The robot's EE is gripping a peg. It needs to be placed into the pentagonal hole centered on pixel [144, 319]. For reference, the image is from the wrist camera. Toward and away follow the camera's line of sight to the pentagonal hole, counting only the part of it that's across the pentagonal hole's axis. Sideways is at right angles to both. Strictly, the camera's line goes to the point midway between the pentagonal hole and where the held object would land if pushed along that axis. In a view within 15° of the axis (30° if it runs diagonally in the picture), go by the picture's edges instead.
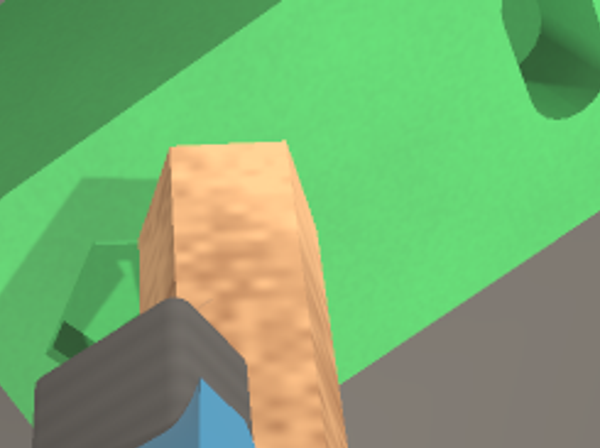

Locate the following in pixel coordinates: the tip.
(227, 210)
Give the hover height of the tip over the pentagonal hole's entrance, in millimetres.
12.7
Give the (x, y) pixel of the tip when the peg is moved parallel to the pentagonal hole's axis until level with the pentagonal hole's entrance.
(177, 152)
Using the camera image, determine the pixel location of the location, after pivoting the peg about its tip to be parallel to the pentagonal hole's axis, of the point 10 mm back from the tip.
(272, 262)
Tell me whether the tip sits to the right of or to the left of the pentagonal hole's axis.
Right
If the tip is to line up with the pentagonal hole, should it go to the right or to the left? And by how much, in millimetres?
11.7 mm left
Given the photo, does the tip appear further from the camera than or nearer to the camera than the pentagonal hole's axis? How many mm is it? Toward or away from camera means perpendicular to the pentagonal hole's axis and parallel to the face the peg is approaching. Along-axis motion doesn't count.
11.9 mm nearer
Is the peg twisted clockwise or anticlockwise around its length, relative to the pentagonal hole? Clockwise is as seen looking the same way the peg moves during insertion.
Anticlockwise
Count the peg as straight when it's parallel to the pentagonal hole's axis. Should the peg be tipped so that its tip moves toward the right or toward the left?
Its tip should move toward the left.
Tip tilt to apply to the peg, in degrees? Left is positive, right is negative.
+21°
